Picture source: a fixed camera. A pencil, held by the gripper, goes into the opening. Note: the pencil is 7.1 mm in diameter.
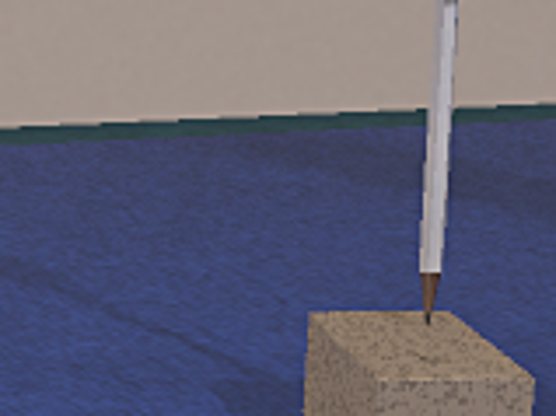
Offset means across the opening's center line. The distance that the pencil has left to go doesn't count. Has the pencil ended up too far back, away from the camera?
Yes
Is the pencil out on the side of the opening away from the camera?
Yes
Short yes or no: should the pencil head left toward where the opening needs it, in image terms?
No
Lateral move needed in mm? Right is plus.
3.0 mm
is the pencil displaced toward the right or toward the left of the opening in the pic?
toward the left
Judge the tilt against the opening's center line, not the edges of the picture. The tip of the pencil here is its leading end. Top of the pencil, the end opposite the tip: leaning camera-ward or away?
Away
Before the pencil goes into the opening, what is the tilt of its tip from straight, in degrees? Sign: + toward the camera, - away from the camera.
+19°
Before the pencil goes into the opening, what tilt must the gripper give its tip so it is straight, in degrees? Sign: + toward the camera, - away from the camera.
-19°
